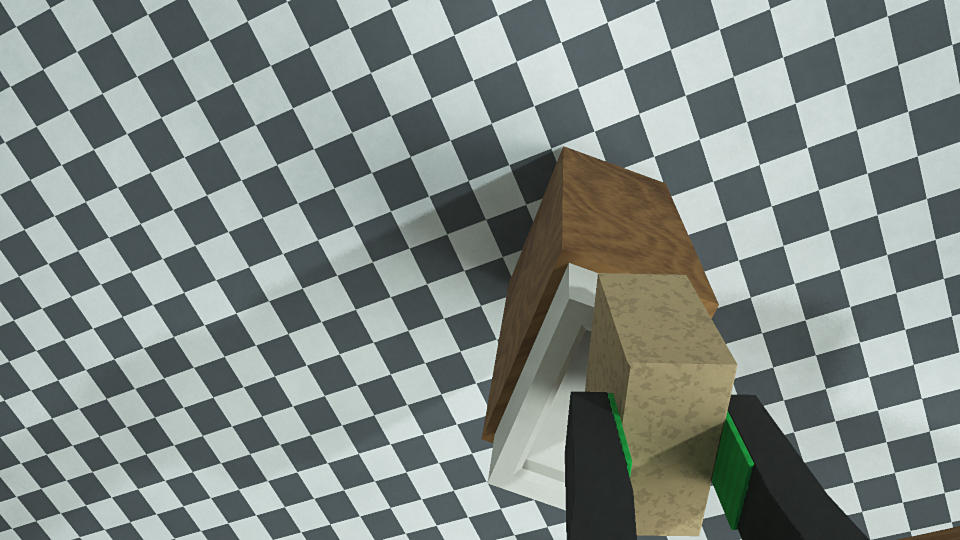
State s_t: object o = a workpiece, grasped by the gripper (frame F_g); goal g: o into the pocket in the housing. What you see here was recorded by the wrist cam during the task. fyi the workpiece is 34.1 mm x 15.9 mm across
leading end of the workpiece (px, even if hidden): (630, 352)
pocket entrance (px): (595, 421)
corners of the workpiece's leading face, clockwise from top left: (599, 274), (683, 275), (657, 422), (583, 421)
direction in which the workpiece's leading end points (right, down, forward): [0.00, -0.45, 0.89]
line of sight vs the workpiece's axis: 35 degrees
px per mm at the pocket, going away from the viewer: 4.0
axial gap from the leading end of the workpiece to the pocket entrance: 5.2 mm
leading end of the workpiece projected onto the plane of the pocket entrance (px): (628, 339)

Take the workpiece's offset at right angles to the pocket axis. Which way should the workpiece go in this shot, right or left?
It should go left.

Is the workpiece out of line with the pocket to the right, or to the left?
right

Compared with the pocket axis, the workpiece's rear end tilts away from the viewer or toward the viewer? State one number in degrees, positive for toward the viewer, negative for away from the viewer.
-4

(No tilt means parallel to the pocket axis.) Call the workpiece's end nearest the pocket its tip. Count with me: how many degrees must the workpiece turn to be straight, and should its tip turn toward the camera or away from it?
4 degrees, away from the camera.

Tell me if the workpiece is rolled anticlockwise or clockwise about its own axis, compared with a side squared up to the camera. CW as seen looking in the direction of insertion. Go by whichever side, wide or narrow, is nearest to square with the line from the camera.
clockwise

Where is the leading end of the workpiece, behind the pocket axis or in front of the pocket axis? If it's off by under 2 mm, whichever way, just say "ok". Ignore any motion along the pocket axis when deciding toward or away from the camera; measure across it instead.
in front

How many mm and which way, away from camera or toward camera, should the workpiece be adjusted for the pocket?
19.0 mm away from the camera.

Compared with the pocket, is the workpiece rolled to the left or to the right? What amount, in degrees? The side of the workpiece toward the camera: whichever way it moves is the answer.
left, 17 degrees

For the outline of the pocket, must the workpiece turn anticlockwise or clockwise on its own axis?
clockwise

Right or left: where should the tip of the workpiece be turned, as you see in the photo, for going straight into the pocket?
right
